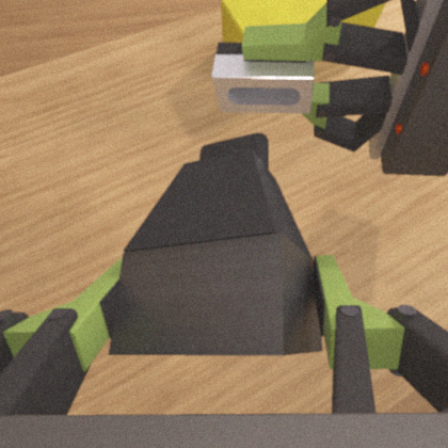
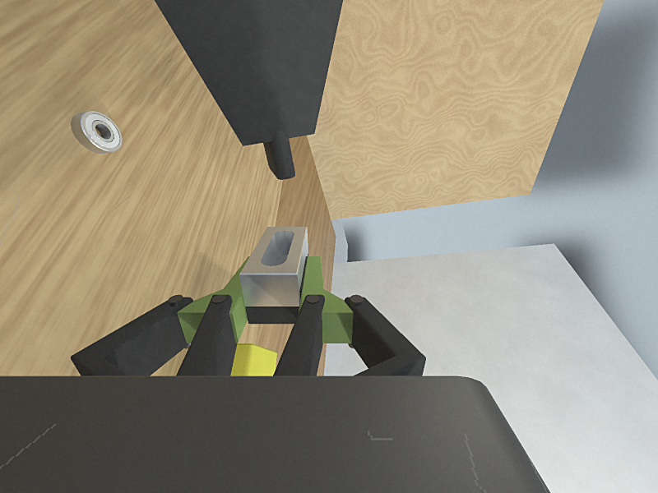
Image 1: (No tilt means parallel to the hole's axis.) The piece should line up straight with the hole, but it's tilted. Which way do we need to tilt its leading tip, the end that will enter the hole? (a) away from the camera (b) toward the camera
a

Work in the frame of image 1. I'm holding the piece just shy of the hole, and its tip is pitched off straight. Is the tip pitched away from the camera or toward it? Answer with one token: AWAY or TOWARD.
TOWARD

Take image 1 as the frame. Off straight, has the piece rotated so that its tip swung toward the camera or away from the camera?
Toward the camera

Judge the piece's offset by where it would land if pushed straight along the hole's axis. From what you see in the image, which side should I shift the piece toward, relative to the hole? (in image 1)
The right

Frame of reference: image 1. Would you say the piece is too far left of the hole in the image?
Yes

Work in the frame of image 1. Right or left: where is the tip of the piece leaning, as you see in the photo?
left

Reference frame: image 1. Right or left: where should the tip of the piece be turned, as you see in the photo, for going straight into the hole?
right

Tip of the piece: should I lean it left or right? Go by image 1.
Right.

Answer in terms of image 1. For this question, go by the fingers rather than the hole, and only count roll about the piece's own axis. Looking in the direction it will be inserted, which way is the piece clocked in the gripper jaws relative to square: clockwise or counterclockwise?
Counterclockwise

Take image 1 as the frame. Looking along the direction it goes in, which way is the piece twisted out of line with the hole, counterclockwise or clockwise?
It's twisted 19° counterclockwise out of line.

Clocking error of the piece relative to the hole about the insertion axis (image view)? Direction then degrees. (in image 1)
CCW 19 deg

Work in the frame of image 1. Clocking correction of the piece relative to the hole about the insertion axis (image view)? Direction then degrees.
CW 19 deg
